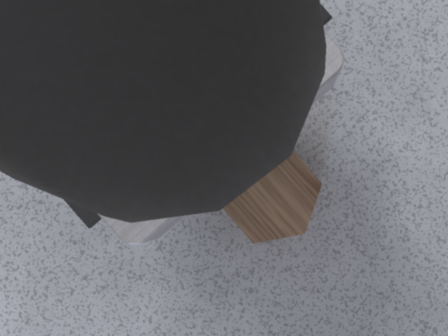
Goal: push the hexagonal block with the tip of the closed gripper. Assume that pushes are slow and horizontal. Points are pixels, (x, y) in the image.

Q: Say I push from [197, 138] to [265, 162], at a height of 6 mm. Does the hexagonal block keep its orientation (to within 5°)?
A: No

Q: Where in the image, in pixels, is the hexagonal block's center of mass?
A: [270, 194]

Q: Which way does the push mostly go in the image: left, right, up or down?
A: right
